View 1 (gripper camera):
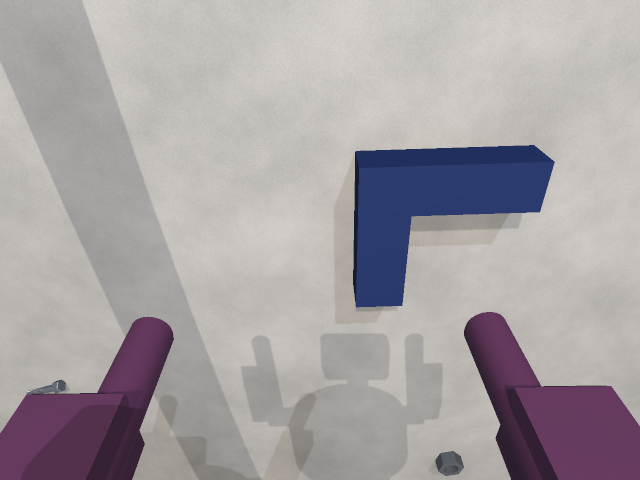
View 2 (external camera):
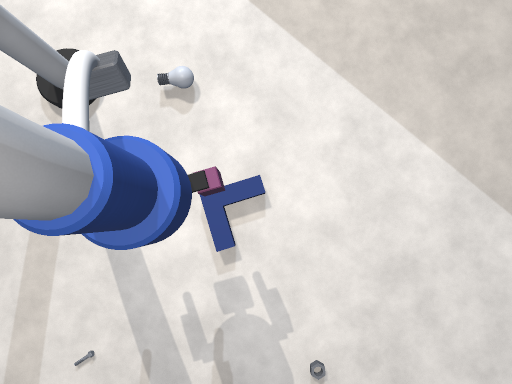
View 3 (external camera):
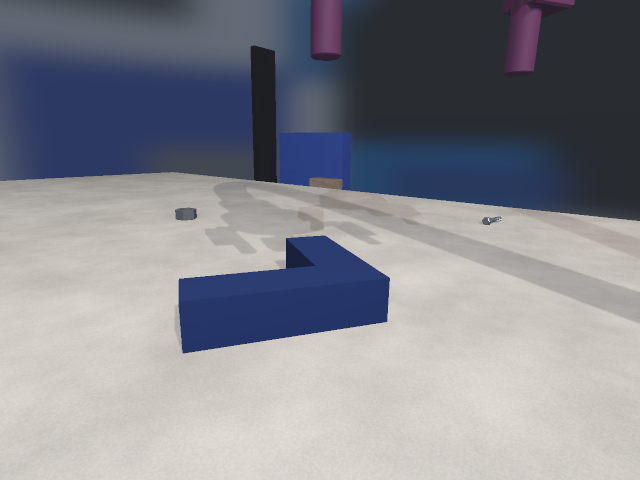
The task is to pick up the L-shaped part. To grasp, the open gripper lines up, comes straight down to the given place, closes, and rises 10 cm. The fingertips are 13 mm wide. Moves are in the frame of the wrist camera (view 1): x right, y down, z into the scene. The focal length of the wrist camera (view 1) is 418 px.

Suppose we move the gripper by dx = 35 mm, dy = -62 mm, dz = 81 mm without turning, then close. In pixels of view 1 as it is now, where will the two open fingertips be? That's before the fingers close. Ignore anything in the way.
(304, 167) and (479, 165)

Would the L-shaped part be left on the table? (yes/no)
yes

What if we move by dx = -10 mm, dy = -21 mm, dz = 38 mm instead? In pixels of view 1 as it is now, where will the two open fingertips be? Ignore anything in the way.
(181, 255) and (403, 252)

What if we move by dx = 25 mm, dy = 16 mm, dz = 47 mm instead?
(275, 346) and (484, 343)
